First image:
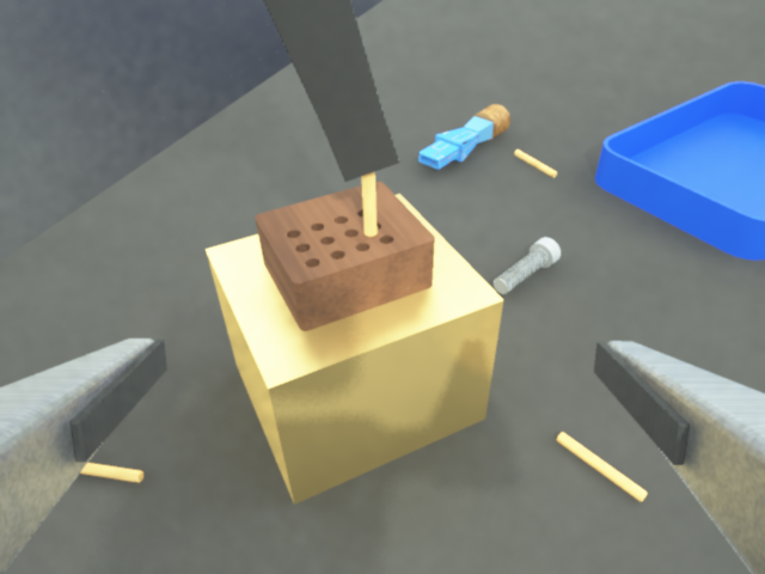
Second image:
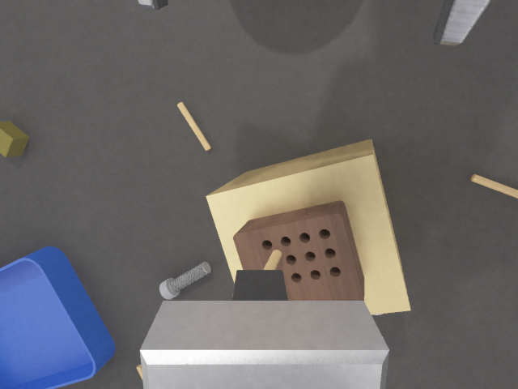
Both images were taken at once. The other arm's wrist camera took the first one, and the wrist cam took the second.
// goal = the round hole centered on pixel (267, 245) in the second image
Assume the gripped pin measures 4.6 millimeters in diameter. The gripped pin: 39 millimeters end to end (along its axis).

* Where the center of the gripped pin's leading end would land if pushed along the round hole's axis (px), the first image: (370,235)
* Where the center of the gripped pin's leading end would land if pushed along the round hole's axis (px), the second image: (277,253)
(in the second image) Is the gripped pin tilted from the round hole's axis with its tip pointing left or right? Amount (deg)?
Right, 0.5 deg
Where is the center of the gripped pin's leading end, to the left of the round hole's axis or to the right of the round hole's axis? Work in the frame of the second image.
Right
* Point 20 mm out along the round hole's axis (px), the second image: (255,262)
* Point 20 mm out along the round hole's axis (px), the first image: (385,190)
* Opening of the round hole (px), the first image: (386,239)
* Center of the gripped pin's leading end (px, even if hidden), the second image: (277,253)
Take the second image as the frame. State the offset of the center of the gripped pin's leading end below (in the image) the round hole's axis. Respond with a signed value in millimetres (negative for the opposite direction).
3.5
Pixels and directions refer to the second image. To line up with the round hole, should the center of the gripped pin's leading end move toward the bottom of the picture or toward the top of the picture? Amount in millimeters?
Up, 3.5 mm
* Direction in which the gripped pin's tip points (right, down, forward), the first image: [0.02, 0.81, 0.59]
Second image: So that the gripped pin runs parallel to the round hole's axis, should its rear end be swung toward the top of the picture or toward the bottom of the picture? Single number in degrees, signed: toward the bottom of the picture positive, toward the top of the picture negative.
-5.0
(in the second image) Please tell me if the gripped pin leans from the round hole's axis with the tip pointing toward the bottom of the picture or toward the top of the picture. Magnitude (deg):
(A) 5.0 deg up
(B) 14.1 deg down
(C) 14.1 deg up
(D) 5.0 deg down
A
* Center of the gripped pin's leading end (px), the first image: (370,234)
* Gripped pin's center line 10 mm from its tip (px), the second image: (271,264)
